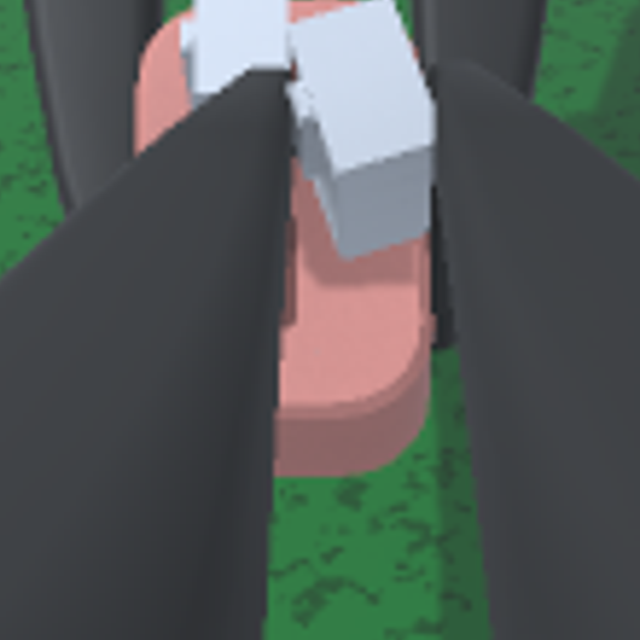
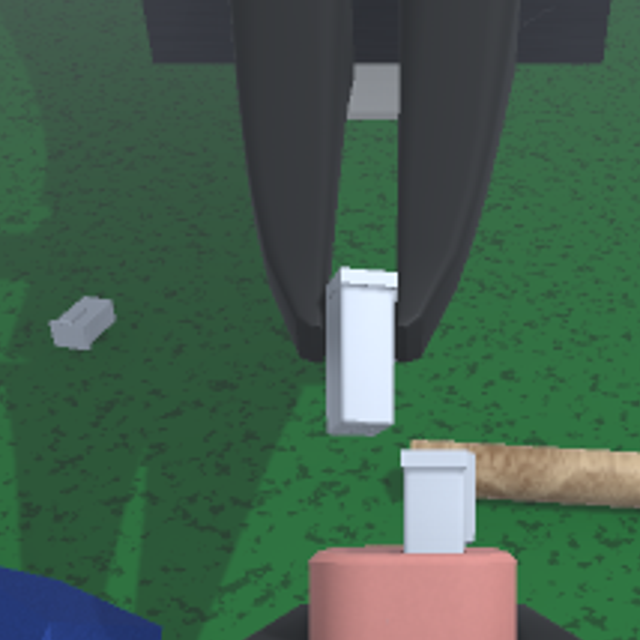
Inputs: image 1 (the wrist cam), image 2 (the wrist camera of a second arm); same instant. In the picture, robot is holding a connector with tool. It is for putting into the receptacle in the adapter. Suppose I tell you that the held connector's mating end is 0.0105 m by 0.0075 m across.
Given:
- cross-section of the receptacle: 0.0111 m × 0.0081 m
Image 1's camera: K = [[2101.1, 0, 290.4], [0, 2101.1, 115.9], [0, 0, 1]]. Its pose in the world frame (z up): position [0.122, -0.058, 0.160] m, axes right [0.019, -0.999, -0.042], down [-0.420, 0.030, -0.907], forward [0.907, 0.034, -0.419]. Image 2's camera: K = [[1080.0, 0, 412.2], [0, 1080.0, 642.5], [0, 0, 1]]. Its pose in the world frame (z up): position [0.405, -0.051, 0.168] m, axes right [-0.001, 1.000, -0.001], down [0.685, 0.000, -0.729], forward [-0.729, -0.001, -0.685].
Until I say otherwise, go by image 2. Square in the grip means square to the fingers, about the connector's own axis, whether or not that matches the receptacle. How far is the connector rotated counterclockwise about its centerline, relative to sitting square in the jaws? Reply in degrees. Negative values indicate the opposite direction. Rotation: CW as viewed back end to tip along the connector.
+17
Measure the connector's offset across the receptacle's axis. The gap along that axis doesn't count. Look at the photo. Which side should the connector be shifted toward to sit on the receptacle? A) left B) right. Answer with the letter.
B
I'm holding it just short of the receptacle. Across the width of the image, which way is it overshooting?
To the left.
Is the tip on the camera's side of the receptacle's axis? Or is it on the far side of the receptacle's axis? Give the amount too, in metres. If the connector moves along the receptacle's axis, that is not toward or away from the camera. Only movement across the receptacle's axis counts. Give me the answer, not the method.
Far side, 0.0010 m
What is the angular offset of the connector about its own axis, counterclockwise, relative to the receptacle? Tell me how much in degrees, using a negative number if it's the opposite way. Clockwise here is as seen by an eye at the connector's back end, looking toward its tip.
+17
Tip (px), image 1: x=365, y=189
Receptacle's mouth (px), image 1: x=250, y=270
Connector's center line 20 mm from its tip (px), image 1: x=364, y=85
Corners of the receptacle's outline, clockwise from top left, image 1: x=204, y=214, x=295, y=211, x=297, y=328, x=203, y=330
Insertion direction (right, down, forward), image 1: [0.04, 0.48, 0.88]
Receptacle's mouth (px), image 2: x=431, y=548
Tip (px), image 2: x=359, y=429
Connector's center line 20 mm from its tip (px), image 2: x=358, y=287
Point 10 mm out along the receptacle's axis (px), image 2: x=431, y=478
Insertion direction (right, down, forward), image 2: [0.00, 0.99, 0.11]
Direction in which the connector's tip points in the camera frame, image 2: [0.01, 1.00, 0.03]
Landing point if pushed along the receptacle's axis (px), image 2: x=360, y=548
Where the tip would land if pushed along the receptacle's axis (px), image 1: x=367, y=275
